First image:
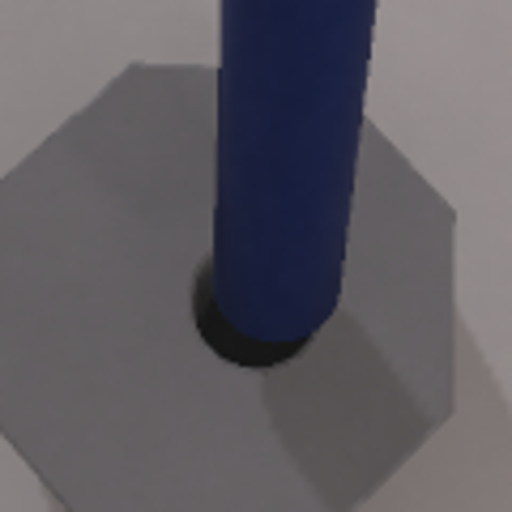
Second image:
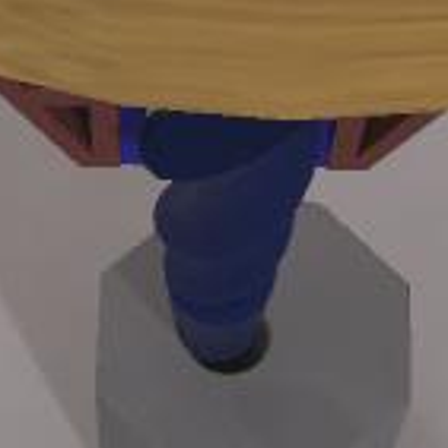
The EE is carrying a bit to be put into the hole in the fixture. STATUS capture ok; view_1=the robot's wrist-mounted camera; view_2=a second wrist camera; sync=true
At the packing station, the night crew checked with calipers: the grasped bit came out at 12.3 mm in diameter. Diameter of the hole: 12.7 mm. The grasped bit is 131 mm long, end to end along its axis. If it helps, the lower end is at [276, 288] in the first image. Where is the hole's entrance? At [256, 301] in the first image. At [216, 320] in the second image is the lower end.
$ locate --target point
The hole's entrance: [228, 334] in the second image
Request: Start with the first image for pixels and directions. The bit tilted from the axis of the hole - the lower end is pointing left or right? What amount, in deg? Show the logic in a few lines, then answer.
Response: Lower end at [276, 288]
30 mm back along its center line: [289, 122]
If it were straight, that would be at [277, 250]
The difference has a component of 11.9 px right
At about 11.89 px/mm, that's 11.9 / 11.89 = 1.0 mm
Its back end leans asin(1.0 / 30) = 2° that way, so its lower end points left
So: 2 degrees left
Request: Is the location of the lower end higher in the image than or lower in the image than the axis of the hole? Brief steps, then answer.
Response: Lower end at [276, 288], hole at [256, 301]
Gap along the axis ≈ 5.7 mm
Pushed straight in, it lands at [276, 294]
Its miss has a component of 6.6 px toward the top of the picture
Scale that way ≈ 10.39 px/mm
Offset = 6.6 / 10.39 = 0.6 mm
So: higher
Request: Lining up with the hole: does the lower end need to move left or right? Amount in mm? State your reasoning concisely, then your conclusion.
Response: Lower end at [276, 288], hole at [256, 301]
Gap along the axis ≈ 5.7 mm
Pushed straight in, it lands at [276, 294]
Its miss has a component of 19.6 px right
Scale that way ≈ 10.15 px/mm
Offset = 19.6 / 10.15 = 1.9 mm
So: 1.9 mm left
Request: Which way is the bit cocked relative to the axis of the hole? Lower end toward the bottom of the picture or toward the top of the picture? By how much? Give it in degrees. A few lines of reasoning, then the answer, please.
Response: Lower end at [276, 288]
30 mm back along its center line: [289, 122]
If it were straight, that would be at [277, 250]
The difference has a component of 132.8 px toward the top of the picture
At about 11.96 px/mm, that's 132.8 / 11.96 = 11.1 mm
Its back end leans asin(11.1 / 30) = 22° that way, so its lower end points toward the bottom of the picture
So: 22 degrees down
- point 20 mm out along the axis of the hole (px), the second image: [234, 269]
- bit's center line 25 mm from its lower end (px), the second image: [218, 302]
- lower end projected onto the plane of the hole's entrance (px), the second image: [215, 338]
